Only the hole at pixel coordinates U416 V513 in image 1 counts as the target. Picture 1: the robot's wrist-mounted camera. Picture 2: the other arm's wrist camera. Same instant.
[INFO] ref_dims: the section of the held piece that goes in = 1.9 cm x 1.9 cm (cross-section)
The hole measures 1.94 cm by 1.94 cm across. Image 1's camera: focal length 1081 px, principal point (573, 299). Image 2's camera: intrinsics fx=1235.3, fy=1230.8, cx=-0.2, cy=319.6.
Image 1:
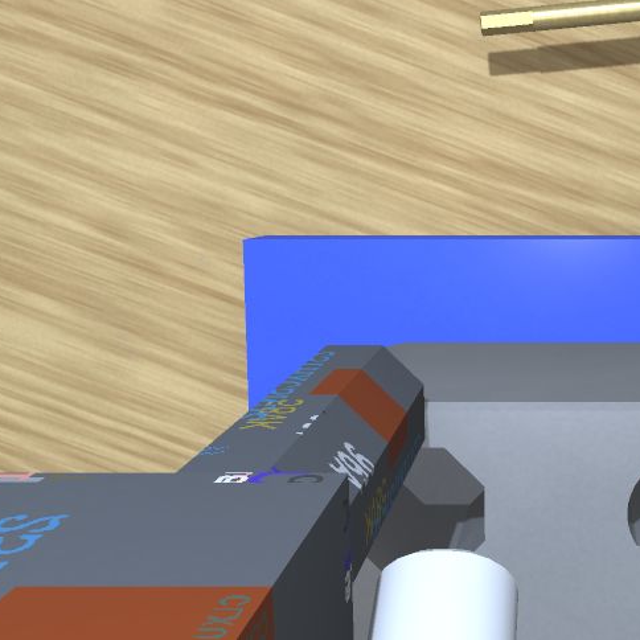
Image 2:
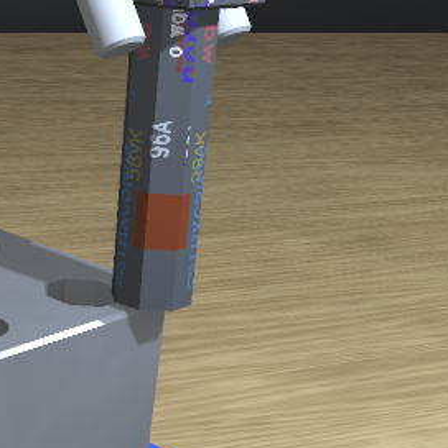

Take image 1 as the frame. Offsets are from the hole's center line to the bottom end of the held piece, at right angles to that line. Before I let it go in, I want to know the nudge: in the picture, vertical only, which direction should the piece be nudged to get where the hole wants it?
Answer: Down
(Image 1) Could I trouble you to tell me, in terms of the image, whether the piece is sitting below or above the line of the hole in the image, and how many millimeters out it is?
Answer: Above, 15 mm
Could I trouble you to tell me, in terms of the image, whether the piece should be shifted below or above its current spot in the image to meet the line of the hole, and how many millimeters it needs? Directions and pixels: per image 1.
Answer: Below, 15 mm
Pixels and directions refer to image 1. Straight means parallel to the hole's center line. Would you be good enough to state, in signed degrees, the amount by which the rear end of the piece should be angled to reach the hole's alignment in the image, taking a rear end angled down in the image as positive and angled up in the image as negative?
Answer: -2°
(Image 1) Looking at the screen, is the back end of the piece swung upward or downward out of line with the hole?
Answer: downward
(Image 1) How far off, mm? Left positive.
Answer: 8 mm
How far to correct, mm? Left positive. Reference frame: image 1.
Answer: -8 mm
